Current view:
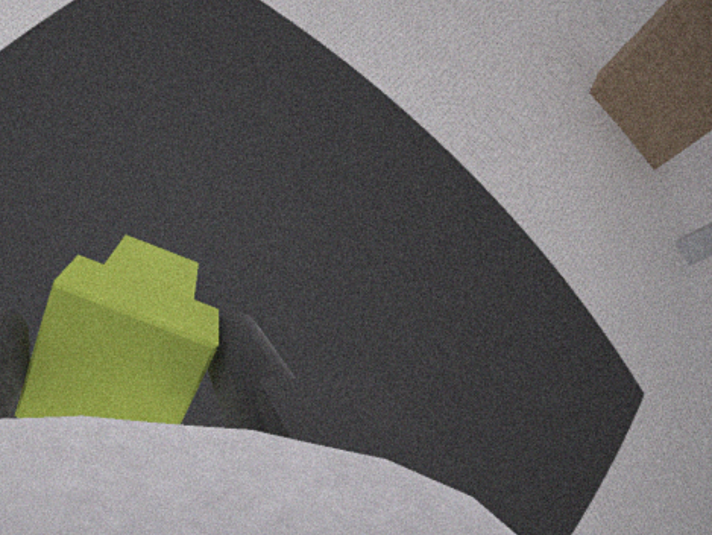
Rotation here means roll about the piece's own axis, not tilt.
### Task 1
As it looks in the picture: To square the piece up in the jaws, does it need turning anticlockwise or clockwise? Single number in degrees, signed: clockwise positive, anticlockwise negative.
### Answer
-18

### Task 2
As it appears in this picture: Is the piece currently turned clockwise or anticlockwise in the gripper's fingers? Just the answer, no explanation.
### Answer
Clockwise
